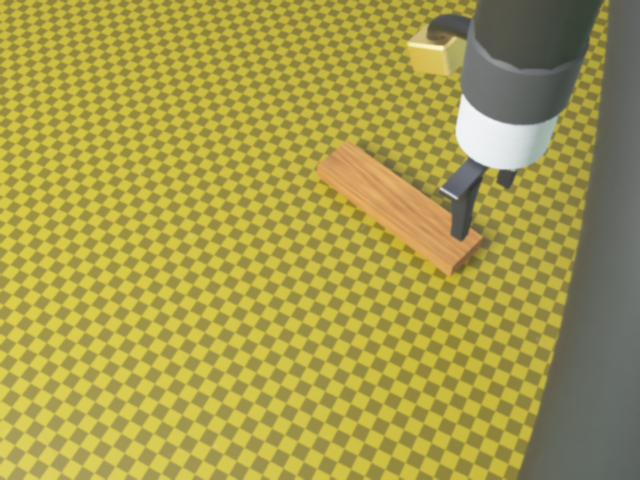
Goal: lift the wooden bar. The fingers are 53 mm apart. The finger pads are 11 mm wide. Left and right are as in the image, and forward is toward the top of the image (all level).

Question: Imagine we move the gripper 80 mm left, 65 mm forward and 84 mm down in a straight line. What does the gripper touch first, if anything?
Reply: The wooden bar
